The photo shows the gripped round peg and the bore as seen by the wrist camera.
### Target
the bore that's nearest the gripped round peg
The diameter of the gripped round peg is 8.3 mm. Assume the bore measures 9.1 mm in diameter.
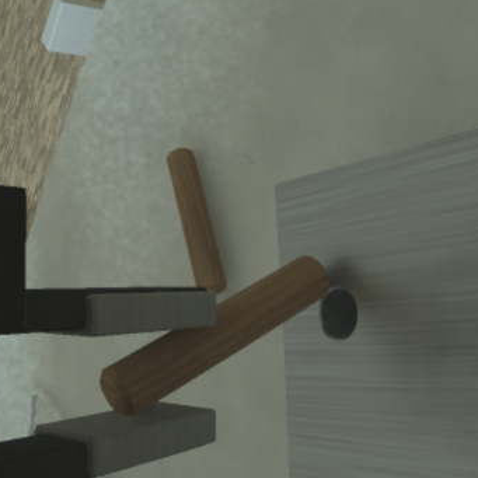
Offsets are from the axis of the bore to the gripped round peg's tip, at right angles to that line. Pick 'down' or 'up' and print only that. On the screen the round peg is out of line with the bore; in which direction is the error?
up
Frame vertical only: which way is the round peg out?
Toward the top
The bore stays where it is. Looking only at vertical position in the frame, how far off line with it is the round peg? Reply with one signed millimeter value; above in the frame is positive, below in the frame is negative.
+7.0 mm
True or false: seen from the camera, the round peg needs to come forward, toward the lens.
True
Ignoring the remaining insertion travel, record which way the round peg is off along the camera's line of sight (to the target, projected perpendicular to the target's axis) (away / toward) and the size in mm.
Away, 2.7 mm
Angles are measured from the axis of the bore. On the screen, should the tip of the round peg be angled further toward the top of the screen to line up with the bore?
No
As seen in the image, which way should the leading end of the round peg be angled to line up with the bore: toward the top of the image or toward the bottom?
bottom
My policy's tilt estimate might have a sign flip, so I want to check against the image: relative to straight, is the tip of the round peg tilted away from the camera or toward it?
The tip is tilted toward the camera.
